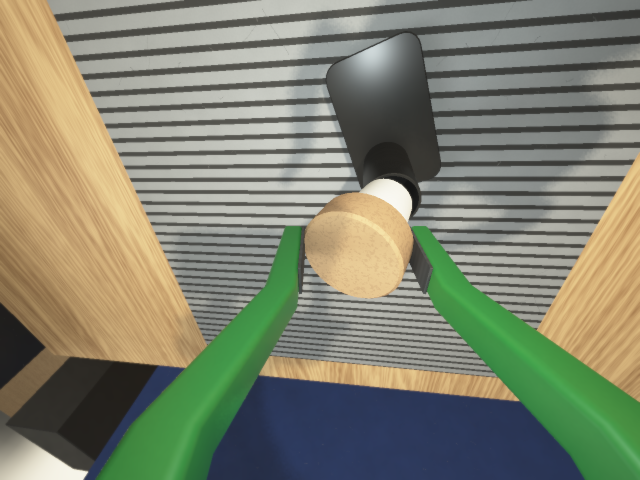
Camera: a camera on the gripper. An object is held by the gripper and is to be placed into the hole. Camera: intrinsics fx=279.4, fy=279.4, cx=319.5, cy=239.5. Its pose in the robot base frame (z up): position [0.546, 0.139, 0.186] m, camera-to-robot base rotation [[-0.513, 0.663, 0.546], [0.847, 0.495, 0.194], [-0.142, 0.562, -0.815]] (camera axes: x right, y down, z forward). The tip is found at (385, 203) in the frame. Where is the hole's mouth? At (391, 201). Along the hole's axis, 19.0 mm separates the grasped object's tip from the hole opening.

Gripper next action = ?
Swing the object's tail end 20° to the right, pivoting on its tip. Shift the object 2.6 mm to the right and 9.1 mm away from the viewer. Then push it straight in.

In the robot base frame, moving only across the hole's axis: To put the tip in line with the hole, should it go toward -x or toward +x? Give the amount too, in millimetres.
+x, 4.5 mm

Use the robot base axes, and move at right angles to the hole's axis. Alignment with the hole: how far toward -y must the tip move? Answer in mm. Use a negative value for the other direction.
-8.3

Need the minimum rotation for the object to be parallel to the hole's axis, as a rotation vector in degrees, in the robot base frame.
[-15, -14, 0]

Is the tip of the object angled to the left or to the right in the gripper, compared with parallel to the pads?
right

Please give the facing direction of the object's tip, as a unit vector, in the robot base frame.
[-0.23, 0.25, -0.94]
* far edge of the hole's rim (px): (394, 223)
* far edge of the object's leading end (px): (388, 225)
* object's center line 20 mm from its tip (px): (368, 228)
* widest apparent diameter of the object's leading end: 52 px
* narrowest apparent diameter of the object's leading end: 45 px
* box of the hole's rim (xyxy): [364, 176, 418, 223]
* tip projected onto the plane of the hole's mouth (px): (383, 184)
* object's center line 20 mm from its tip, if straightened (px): (388, 228)
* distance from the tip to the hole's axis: 9.5 mm
